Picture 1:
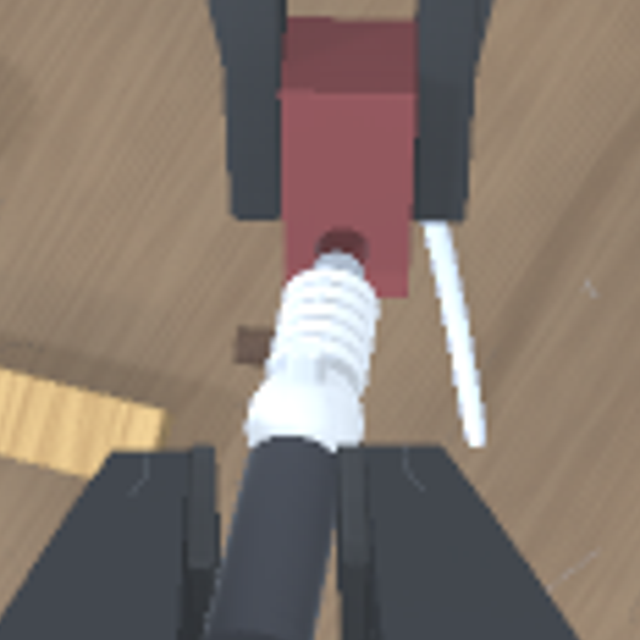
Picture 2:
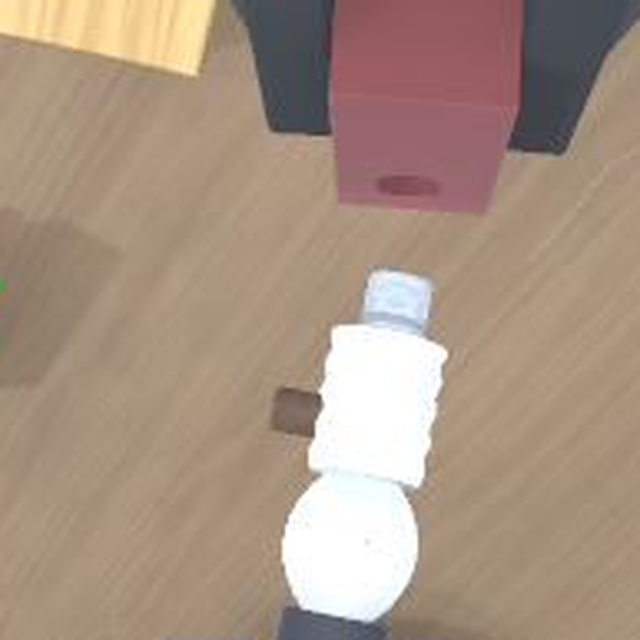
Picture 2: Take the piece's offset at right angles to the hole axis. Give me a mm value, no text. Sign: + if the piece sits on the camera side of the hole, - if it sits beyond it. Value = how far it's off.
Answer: 5.9

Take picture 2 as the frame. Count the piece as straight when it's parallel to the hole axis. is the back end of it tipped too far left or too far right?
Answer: left
